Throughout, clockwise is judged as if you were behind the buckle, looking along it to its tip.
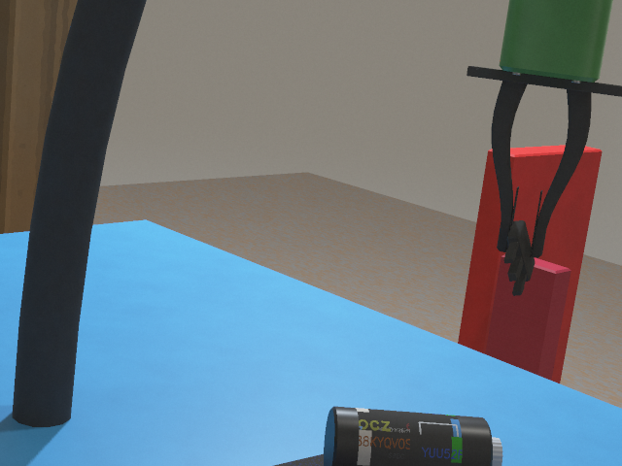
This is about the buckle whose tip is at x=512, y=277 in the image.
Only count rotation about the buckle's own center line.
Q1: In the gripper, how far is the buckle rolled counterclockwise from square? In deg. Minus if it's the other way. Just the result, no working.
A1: -19
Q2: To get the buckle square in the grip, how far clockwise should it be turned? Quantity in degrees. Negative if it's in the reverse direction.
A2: -19
